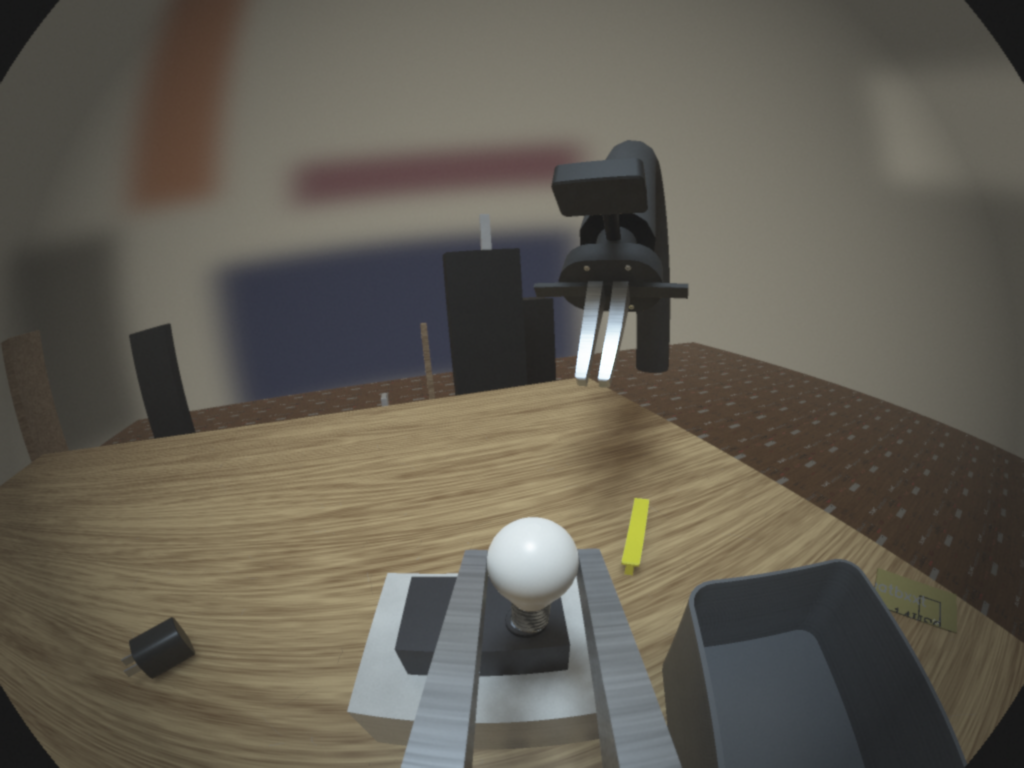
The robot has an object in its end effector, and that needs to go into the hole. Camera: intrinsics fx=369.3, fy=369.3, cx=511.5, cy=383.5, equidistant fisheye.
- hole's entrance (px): (526, 618)
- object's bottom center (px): (530, 618)
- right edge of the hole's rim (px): (542, 617)
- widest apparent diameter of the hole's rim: 33 px
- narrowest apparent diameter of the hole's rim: 25 px
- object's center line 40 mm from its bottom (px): (533, 541)
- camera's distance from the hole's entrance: 17.9 cm
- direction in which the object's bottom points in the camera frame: [0.01, 0.96, 0.30]
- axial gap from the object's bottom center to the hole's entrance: 27.3 mm
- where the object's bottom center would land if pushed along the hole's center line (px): (532, 654)
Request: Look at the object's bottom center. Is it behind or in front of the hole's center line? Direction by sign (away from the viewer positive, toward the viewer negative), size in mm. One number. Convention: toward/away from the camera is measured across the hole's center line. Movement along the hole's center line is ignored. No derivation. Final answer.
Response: -20.7
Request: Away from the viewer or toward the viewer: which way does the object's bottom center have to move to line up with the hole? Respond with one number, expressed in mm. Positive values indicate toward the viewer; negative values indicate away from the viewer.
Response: -20.7
